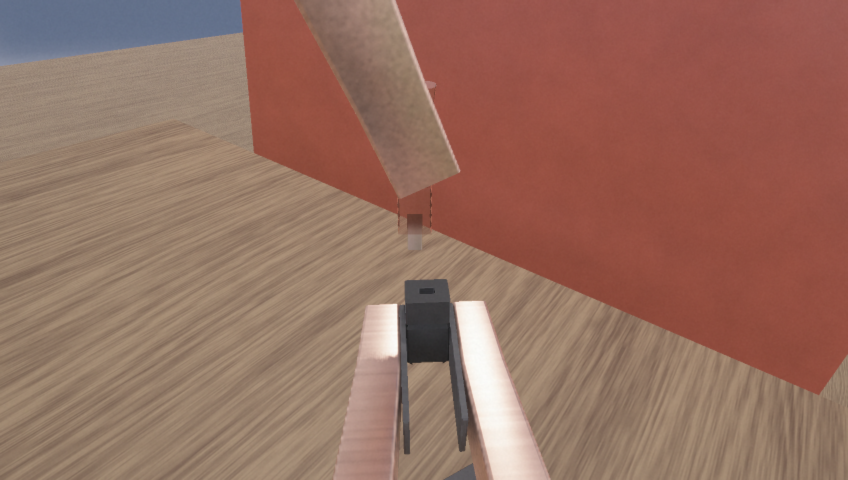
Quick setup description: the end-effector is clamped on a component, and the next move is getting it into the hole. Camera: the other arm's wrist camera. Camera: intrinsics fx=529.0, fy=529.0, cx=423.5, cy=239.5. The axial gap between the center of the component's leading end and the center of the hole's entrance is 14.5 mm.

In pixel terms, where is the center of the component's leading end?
(414, 247)

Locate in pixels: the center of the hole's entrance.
(426, 290)

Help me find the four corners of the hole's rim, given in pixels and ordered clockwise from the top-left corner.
(418, 288), (434, 287), (435, 293), (419, 293)

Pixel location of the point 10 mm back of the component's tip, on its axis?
(414, 214)

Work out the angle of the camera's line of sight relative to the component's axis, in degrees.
57.6

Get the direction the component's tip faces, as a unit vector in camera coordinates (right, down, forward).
[0.00, 0.85, 0.52]

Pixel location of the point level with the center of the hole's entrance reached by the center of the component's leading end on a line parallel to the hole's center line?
(415, 291)

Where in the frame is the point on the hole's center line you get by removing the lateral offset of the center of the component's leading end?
(426, 247)

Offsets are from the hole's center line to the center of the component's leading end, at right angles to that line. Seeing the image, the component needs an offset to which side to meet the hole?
The right

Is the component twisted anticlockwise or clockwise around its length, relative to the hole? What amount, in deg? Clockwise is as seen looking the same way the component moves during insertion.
Hard to tell from this view: somewhere between 11.0 deg clockwise and 17.0 deg anticlockwise. I'd look again from closer, or from another side.

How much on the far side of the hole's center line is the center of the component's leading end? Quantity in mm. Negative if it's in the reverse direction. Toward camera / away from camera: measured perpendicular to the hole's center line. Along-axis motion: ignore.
-0.3

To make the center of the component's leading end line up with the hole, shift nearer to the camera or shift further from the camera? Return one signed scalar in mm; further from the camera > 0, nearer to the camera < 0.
0.3

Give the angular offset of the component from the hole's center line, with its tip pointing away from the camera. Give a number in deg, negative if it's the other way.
0.0

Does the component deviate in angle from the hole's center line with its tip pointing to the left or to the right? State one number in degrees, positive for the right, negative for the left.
-0.3

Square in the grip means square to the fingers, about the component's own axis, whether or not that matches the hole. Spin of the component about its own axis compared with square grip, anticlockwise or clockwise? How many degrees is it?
Can't tell exactly from this view: somewhere between 28.0 deg clockwise and 0.0 deg. A closer look or another angle would help.

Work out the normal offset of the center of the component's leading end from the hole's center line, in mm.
3.2
